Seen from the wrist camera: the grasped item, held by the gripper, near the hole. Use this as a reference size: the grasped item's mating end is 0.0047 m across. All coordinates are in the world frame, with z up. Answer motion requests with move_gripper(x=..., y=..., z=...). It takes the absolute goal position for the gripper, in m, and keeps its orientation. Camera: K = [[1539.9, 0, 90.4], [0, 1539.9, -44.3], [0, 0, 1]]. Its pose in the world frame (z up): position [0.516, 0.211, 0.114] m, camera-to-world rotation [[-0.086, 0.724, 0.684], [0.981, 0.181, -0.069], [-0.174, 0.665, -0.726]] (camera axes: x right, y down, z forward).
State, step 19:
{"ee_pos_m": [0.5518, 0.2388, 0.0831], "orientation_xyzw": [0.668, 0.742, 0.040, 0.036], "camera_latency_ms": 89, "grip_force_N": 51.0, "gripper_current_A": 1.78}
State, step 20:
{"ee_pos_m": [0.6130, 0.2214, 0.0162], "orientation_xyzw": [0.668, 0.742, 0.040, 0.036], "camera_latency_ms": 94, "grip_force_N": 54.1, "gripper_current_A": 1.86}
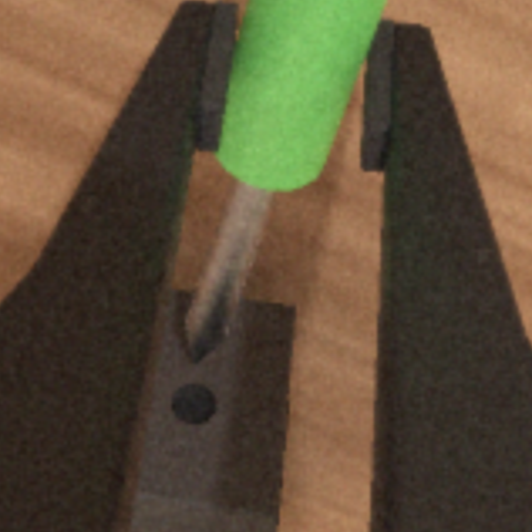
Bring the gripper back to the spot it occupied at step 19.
move_gripper(x=0.5518, y=0.2388, z=0.0831)
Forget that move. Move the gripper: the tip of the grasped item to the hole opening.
move_gripper(x=0.6157, y=0.2221, z=0.0196)
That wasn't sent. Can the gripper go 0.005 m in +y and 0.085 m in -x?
move_gripper(x=0.5280, y=0.2264, z=0.0162)
